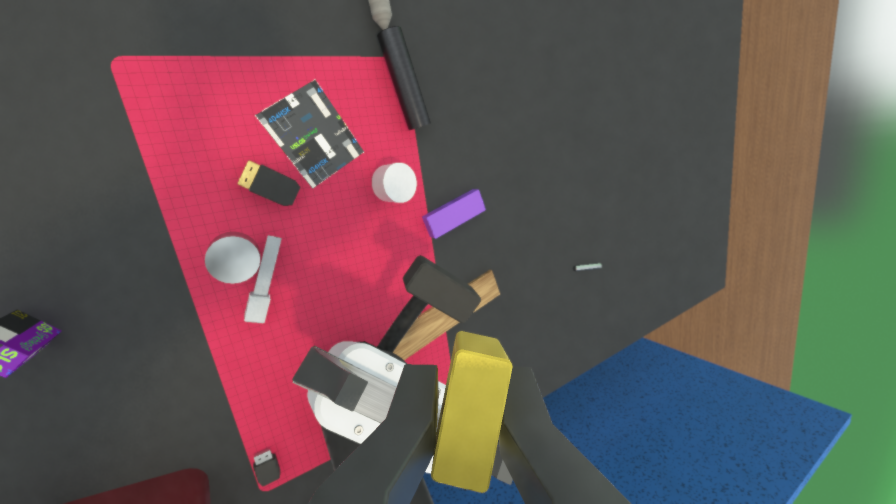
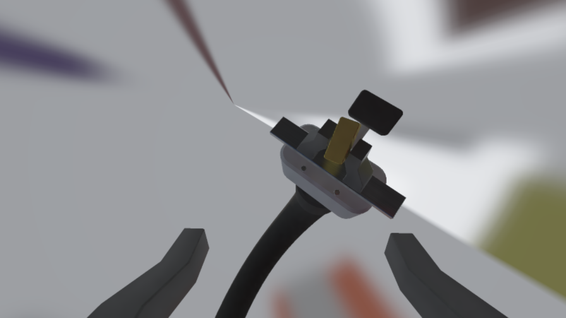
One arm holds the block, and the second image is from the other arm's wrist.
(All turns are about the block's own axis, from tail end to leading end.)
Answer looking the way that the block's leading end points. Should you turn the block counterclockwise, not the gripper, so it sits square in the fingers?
yes

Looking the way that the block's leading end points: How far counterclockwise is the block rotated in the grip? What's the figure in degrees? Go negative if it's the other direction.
-11

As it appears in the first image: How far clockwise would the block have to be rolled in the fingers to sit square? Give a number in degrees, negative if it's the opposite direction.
-11

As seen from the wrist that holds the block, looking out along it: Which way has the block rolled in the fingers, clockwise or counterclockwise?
clockwise
